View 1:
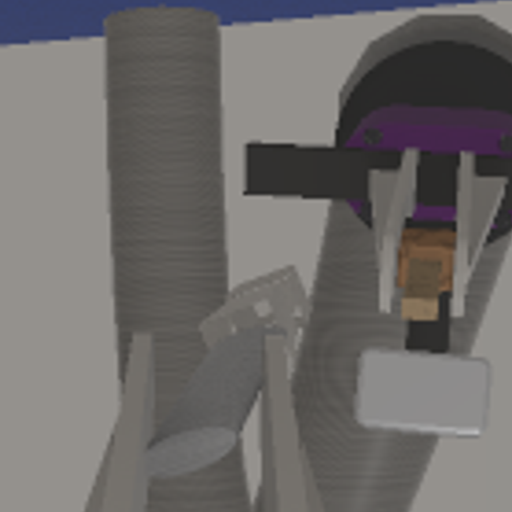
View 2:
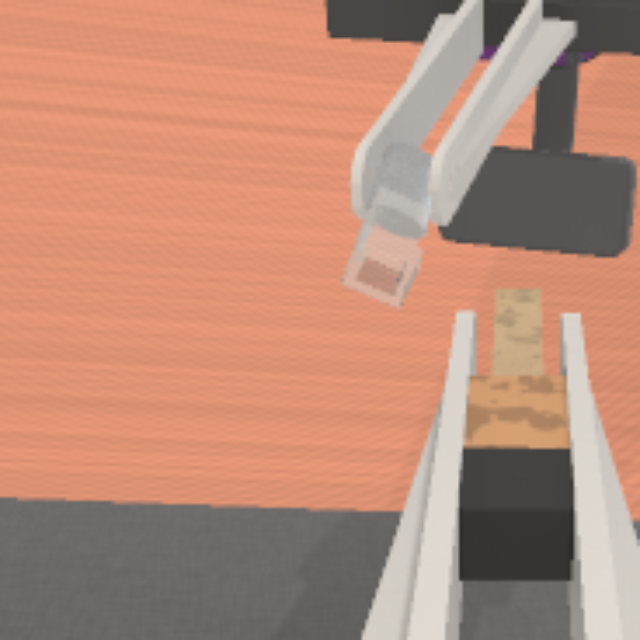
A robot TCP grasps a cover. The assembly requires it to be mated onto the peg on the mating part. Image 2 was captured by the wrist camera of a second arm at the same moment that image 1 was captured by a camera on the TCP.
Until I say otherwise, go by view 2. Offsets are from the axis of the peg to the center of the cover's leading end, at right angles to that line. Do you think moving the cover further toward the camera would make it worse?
No
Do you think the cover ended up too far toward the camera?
No
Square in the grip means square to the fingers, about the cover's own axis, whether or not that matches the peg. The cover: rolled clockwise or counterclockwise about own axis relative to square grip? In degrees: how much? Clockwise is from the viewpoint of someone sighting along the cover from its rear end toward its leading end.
24.2 deg counterclockwise
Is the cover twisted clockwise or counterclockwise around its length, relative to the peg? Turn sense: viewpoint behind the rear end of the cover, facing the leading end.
counterclockwise
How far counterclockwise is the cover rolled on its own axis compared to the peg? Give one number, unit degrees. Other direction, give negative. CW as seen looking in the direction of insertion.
24.8
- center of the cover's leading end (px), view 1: (273, 298)
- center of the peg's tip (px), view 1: (419, 309)
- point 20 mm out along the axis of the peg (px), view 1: (415, 341)
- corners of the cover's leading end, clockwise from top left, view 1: (233, 286), (294, 263), (313, 310), (252, 332)
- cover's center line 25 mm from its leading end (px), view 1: (247, 342)
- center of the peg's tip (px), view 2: (518, 301)
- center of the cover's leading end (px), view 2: (379, 276)
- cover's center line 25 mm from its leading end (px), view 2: (394, 224)
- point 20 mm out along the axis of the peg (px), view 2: (518, 250)
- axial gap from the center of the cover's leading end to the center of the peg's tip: 26 mm
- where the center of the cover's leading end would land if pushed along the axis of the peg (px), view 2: (359, 346)
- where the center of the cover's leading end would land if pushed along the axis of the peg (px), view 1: (294, 261)
